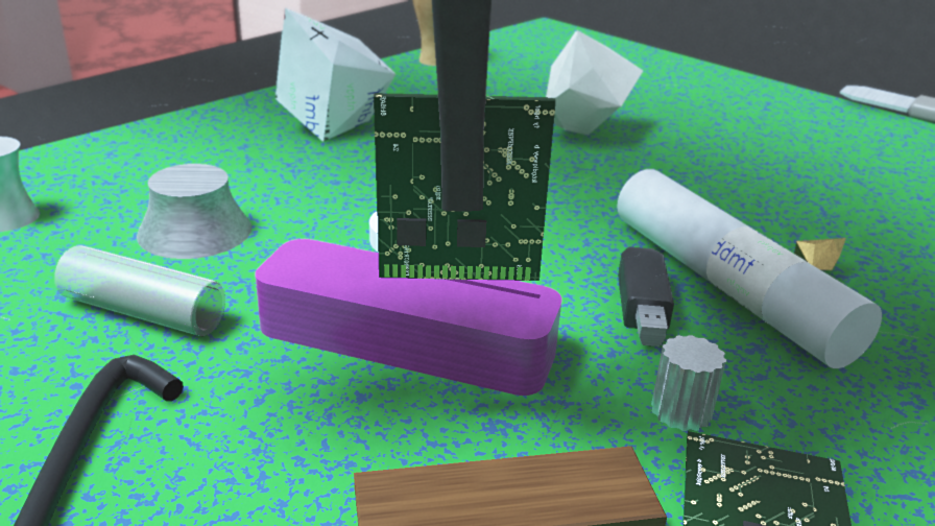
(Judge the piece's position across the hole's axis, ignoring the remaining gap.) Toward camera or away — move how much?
41 mm away from the camera.
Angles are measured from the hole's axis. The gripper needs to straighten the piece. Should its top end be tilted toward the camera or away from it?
away
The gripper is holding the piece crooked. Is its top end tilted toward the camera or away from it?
toward
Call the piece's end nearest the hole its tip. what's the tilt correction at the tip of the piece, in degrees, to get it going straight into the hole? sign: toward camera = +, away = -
+2.1°
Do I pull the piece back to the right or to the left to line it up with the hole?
right
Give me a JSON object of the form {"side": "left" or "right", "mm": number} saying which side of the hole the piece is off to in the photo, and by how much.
{"side": "left", "mm": 5}
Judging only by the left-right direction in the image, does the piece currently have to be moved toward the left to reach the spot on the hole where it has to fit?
No
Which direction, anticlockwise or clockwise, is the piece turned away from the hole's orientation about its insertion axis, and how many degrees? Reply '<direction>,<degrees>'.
anticlockwise,18.1
